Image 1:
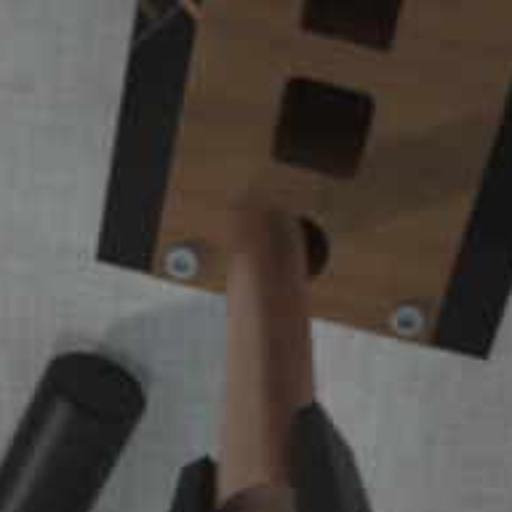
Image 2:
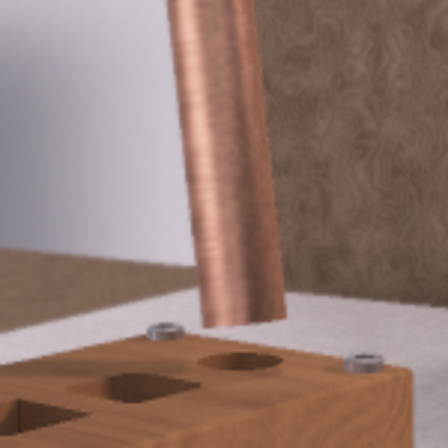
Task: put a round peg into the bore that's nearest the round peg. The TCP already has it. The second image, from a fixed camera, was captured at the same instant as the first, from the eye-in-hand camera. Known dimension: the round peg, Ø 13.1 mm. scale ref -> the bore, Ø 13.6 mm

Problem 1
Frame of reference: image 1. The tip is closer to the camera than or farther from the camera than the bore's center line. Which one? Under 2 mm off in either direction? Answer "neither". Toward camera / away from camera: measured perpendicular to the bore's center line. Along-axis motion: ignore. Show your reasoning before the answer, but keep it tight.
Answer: Image 1: tip at (266, 239), bore at (292, 249)
Image 2: tip at (244, 322), bore at (240, 361)
Let g be the gap along the axis, d the offset away from image 1's camera, and s the offset to the right in image 1
s ≈ -4.9 mm
In image 1 it looks -0.4 mm out along the axis: 0.4 g + 0.92 d + 0.03 s = -0.4
In image 2 it looks 5.9 mm out along the axis: 0.98 g + 0.14 d + 0.15 s = 5.9
Solving: g = 7.3 mm, d = -3.4 mm
Final answer: Closer
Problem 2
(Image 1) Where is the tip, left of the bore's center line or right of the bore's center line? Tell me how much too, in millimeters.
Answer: Left, 4.9 mm
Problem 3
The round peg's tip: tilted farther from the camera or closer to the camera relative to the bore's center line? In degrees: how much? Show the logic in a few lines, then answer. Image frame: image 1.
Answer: If it were straight, the round peg would be seen about 23° from end-on
It's seen about 25° from end-on
Its back end leans 25 - 23 = 2° farther from the camera, so its tip points closer to the camera
Final answer: Closer, 2°
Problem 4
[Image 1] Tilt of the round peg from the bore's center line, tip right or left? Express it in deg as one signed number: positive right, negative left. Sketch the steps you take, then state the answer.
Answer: Tip at (266, 239)
50 mm back along its center line: (268, 397)
If it were straight, that would be at (216, 376)
The difference has a component of 55.7 px right
At about 7.39 px/mm, that's 55.7 / 7.39 = 7.5 mm
Its back end leans asin(7.5 / 50) = 9° that way, so its tip points left
Final answer: -9
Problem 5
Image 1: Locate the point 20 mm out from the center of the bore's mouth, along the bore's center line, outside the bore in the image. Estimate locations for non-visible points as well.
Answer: (278, 295)
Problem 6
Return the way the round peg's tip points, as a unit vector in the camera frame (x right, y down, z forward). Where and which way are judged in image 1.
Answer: [-0.04, -0.48, 0.87]
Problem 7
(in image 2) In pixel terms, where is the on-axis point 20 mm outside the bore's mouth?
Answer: (237, 235)
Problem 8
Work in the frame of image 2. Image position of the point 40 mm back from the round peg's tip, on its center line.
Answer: (216, 59)
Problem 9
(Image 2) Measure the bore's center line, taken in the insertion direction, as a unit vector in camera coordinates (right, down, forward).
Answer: [0.01, 0.98, 0.20]
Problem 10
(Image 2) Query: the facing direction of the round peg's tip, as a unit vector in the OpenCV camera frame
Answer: [0.10, 0.99, 0.09]
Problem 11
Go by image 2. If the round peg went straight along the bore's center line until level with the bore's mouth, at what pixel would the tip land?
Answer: (245, 369)
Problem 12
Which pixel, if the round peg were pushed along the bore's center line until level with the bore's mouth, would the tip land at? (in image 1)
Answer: (272, 224)
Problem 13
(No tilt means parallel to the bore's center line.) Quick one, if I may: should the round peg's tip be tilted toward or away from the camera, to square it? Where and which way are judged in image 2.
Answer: Away
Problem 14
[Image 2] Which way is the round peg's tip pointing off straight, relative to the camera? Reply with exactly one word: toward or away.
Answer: toward
